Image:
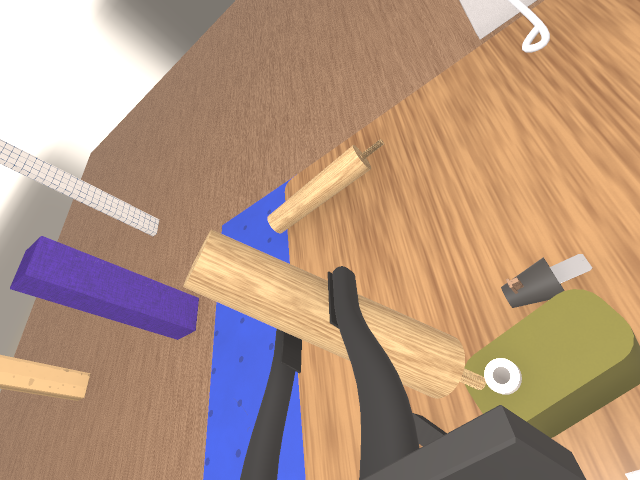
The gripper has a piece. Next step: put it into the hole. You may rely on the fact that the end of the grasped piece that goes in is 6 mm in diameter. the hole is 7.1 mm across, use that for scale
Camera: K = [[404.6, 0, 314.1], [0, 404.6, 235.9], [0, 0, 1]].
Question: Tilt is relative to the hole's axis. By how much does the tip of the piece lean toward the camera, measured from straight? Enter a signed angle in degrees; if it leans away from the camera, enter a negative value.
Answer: 25°

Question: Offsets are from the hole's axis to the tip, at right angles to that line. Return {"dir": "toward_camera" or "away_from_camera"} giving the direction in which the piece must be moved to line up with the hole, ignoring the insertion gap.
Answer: {"dir": "toward_camera"}

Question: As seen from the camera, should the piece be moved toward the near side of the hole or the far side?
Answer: near

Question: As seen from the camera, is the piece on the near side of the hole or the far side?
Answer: far

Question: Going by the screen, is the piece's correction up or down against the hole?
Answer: The correction is up on the screen.
